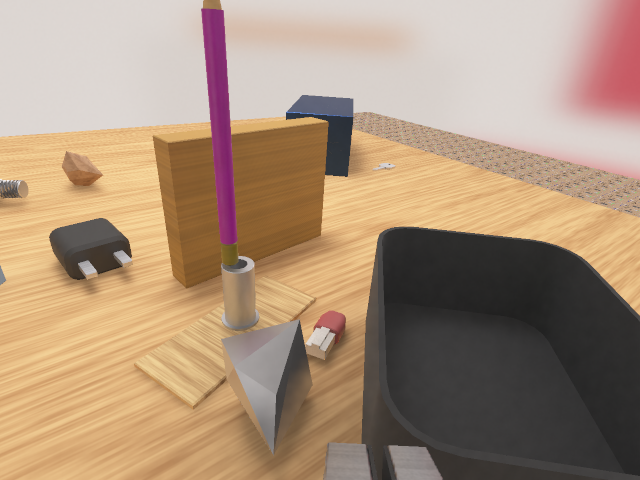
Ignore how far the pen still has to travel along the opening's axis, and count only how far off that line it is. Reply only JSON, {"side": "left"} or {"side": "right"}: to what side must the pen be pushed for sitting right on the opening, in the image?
{"side": "right"}

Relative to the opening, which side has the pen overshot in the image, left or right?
Left
